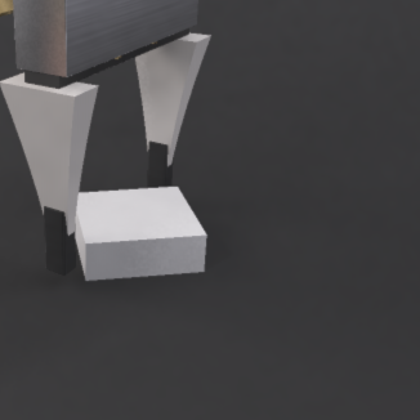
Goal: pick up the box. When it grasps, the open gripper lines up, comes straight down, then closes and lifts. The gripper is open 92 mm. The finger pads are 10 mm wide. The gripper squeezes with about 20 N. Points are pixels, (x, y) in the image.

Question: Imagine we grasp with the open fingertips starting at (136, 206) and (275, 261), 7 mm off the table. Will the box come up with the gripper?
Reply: No.
